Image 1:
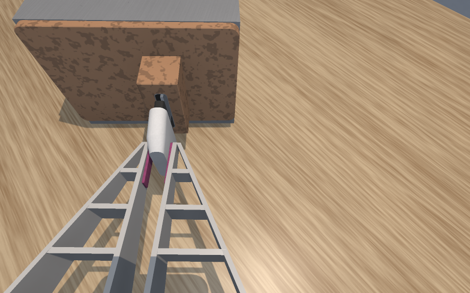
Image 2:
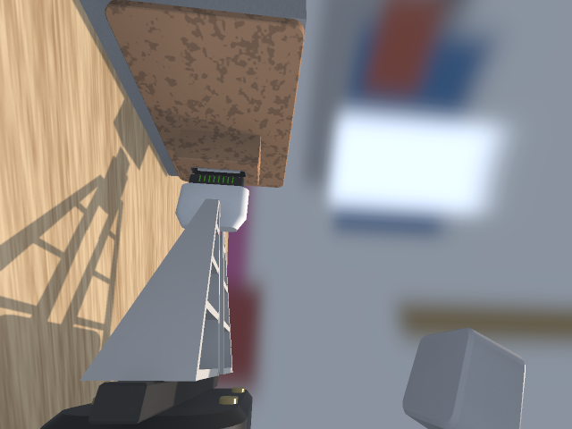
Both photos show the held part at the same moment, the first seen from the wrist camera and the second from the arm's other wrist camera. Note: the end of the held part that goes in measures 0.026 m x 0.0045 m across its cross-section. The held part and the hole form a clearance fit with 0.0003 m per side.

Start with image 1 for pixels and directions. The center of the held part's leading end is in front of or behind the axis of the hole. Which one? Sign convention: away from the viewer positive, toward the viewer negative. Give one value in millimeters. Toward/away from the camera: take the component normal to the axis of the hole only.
0
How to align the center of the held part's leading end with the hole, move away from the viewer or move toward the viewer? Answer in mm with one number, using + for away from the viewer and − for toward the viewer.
0
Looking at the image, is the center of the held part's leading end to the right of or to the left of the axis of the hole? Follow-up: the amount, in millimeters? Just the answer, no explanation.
0 mm
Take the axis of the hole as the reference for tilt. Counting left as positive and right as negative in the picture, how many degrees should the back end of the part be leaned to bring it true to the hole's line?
3°
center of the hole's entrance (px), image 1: (165, 112)
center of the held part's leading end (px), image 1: (164, 117)
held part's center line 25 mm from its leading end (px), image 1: (162, 161)
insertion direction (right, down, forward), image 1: [-0.03, -0.86, 0.50]
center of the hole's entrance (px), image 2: (218, 172)
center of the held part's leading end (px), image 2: (217, 178)
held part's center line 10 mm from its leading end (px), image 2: (214, 195)
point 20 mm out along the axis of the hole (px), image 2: (212, 207)
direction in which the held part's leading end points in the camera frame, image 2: [0.03, -0.90, 0.43]
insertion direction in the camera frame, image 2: [0.02, -0.88, 0.48]
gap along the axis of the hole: 3 mm
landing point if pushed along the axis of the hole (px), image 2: (218, 172)
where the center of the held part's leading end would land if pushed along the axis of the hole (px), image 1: (165, 112)
